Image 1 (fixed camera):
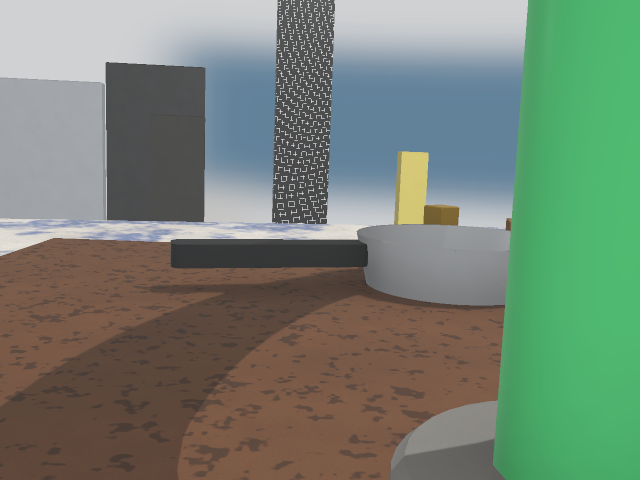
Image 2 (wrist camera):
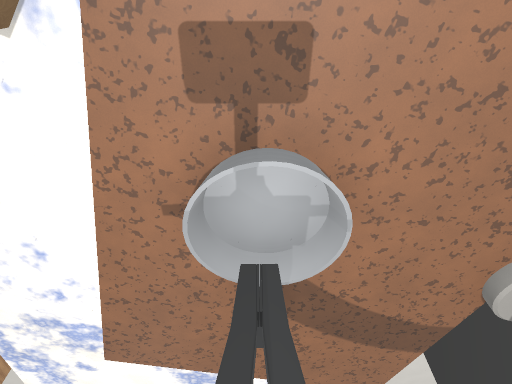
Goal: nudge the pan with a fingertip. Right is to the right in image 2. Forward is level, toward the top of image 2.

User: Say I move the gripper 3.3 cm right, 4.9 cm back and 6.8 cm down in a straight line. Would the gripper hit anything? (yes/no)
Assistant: no
